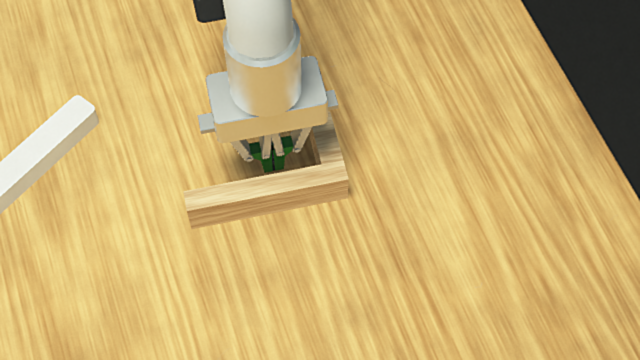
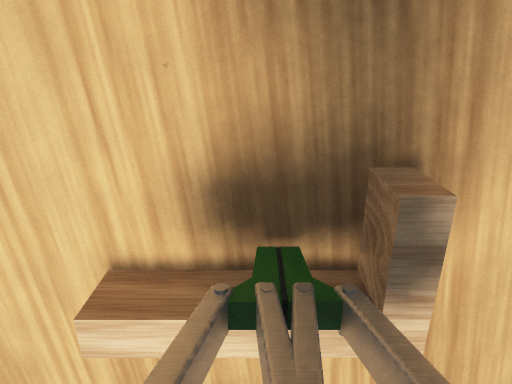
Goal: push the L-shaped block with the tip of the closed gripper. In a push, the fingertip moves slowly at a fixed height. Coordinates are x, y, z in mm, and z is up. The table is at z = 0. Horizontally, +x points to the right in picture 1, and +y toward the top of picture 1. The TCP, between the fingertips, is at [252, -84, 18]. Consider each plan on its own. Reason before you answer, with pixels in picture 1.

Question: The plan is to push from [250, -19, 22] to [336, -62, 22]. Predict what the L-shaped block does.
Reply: Center of mass: [283, 181]
Path: [272, 101] to [367, 141]
Looking along the push, its line passes 68 mm left of the center of mass.
Pushing on the left turns it clockwise.
Answer: It slides, and turns clockwise by about 35° (seen from above).

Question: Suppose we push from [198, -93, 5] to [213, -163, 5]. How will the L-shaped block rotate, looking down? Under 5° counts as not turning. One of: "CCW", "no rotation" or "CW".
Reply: Center of mass: [283, 181]
Path: [213, 182] to [227, 253]
Looking along the push, its line passes 60 mm right of the center of mass.
Pushing on the right turns it counterclockwise.
Answer: CCW

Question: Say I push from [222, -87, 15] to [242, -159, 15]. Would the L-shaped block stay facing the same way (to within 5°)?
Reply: Center of mass: [283, 181]
Path: [239, 170] to [260, 243]
Looking along the push, its line passes 34 mm right of the center of mass.
Pushing on the right turns it counterclockwise.
Answer: No.

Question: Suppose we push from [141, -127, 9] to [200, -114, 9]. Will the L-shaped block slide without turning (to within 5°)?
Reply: Center of mass: [283, 181]
Path: [145, 213] to [213, 200]
The line of the push goes through the center of mass.
That leaves almost no lever to turn it.
Answer: Yes

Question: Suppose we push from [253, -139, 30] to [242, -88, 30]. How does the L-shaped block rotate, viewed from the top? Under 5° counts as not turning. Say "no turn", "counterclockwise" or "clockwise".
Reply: Center of mass: [283, 181]
Path: [272, 214] to [261, 163]
Looking along the push, its line passes 16 mm left of the center of mass.
Pushing on the left turns it clockwise.
Answer: clockwise

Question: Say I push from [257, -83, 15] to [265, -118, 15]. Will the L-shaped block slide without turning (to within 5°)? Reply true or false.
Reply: Center of mass: [283, 181]
Path: [279, 166] to [287, 202]
The line of the push goes through the center of mass.
That leaves almost no lever to turn it.
Answer: true

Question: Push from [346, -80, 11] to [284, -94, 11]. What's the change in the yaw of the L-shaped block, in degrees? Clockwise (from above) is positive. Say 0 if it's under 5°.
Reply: Center of mass: [283, 181]
Path: [379, 165] to [309, 179]
Looking along the push, its line passes 1 mm right of the center of mass.
That leaves almost no lever to turn it.
Answer: 0

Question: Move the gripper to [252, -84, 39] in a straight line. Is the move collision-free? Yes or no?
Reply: Path of the gripper's tip: [273, 165] to [271, 153]
Height above the table: 18 mm to 39 mm
Nothing is in the way.
Answer: Yes
